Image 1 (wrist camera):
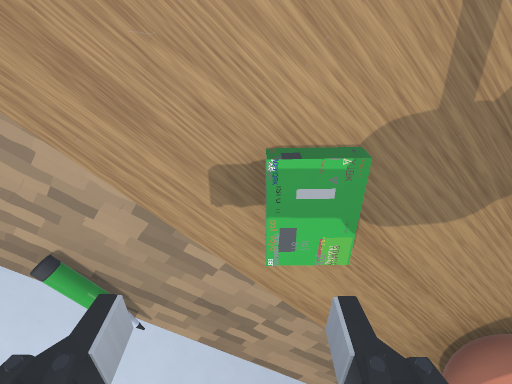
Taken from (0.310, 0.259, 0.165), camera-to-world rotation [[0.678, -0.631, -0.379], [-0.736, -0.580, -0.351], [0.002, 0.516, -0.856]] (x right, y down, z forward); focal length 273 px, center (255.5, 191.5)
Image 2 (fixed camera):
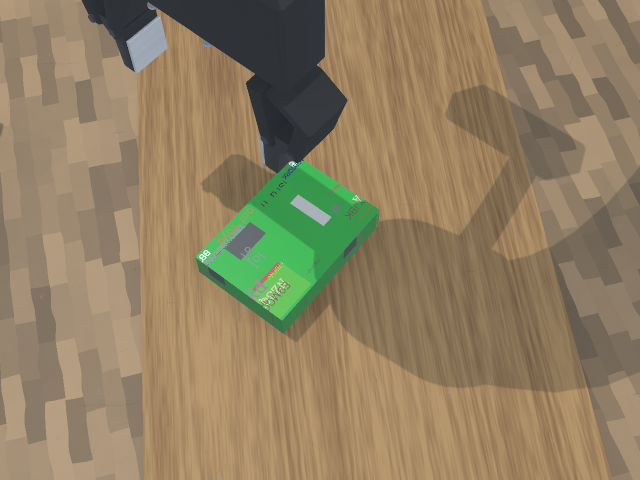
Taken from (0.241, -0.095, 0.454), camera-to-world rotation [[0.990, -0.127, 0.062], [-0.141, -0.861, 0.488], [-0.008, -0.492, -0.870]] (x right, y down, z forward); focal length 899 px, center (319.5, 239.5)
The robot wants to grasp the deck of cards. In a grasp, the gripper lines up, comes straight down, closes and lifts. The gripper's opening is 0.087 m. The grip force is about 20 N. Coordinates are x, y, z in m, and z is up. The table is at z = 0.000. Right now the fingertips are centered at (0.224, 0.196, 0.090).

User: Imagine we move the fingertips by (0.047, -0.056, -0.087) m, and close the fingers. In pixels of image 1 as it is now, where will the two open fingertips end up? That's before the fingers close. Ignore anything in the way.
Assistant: (280, 205) and (401, 207)

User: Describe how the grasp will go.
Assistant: A finger hits the deck of cards on the way in.

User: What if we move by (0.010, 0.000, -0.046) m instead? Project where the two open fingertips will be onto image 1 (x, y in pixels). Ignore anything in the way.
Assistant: (169, 230) and (323, 232)

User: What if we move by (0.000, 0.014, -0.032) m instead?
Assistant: (128, 245) and (297, 246)

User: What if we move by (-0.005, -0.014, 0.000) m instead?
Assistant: (150, 329) and (339, 330)

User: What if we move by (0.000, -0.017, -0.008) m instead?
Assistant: (166, 311) and (347, 313)

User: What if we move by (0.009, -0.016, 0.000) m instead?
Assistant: (171, 317) and (368, 319)

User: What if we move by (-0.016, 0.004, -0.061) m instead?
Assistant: (148, 235) and (283, 237)

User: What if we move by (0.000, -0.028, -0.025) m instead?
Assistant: (192, 293) and (350, 294)
